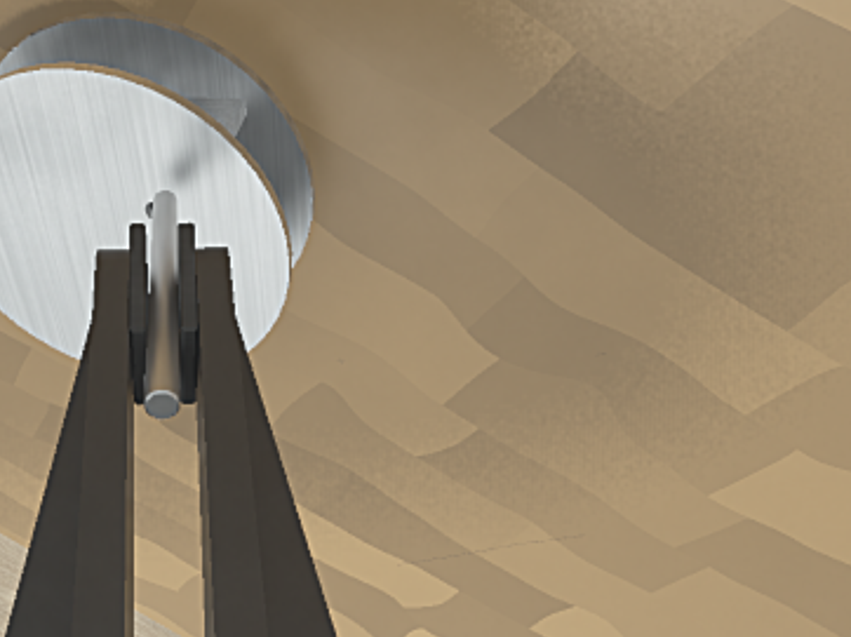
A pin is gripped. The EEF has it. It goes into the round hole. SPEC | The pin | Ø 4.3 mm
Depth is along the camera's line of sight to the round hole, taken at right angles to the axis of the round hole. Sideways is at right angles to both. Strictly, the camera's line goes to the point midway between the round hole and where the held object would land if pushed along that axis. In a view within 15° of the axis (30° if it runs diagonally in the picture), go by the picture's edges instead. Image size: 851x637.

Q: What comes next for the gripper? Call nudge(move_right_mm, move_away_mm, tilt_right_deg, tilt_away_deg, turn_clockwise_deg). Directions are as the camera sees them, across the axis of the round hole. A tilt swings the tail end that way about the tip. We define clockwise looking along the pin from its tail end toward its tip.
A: nudge(-0.4, 6.4, -11, 20, 0)
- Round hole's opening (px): (156, 211)
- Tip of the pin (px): (165, 201)
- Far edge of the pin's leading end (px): (160, 211)
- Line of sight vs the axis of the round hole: 42 deg
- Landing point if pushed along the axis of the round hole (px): (172, 188)
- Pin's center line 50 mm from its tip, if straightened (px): (48, 411)
